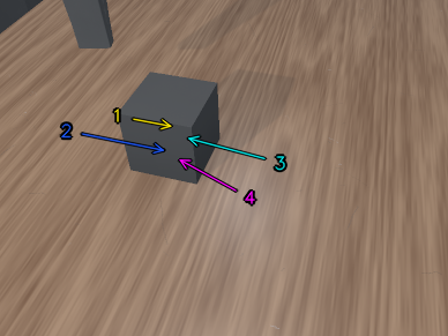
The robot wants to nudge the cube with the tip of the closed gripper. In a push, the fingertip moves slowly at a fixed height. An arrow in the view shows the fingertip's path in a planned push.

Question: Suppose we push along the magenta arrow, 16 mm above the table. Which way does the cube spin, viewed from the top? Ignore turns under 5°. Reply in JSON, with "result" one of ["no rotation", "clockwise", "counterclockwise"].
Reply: {"result": "clockwise"}
